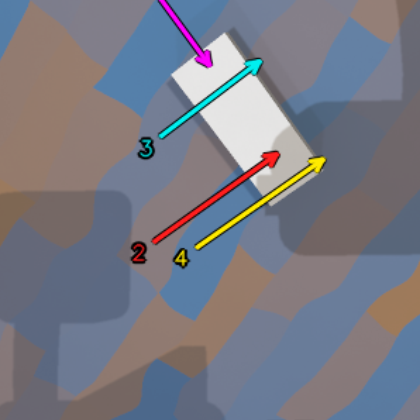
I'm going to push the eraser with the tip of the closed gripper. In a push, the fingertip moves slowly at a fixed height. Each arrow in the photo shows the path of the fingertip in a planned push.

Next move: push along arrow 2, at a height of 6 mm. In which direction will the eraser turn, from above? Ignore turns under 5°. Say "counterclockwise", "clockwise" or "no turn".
counterclockwise
